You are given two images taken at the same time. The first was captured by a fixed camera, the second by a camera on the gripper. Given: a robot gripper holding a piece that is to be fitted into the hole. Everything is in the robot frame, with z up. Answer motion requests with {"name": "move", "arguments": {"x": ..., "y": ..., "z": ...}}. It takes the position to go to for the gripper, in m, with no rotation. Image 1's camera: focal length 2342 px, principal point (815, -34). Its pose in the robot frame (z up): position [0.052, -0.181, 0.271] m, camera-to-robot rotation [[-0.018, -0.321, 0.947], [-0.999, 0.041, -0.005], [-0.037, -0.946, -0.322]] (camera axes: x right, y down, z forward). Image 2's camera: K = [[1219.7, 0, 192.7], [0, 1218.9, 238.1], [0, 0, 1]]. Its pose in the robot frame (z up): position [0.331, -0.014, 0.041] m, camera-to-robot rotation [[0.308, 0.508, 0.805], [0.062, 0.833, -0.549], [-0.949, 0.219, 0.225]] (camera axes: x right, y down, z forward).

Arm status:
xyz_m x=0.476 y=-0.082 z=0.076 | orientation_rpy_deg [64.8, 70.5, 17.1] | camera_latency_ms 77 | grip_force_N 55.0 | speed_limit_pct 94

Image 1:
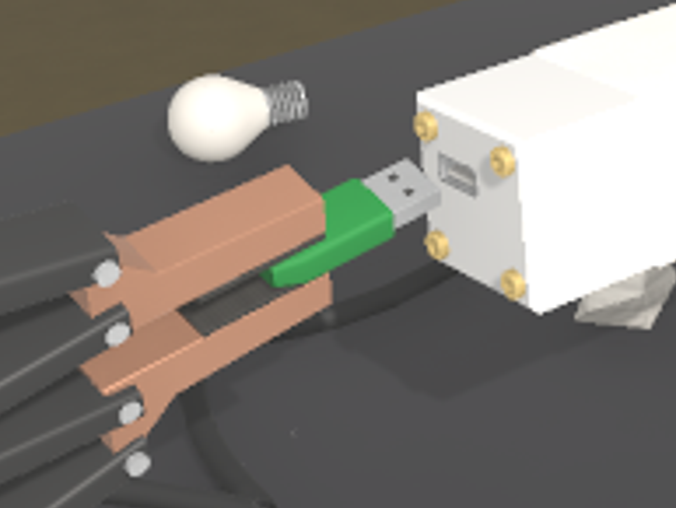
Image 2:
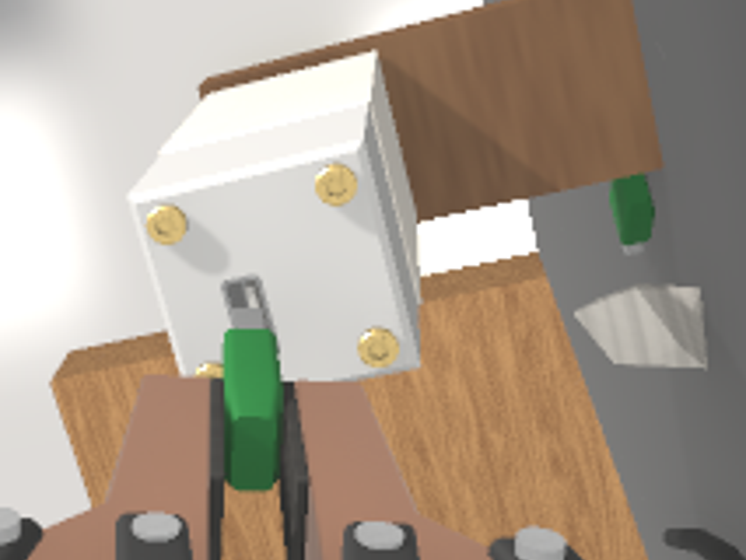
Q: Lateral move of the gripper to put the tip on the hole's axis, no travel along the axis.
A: {"name": "move", "arguments": {"x": 0.475, "y": -0.083, "z": 0.076}}
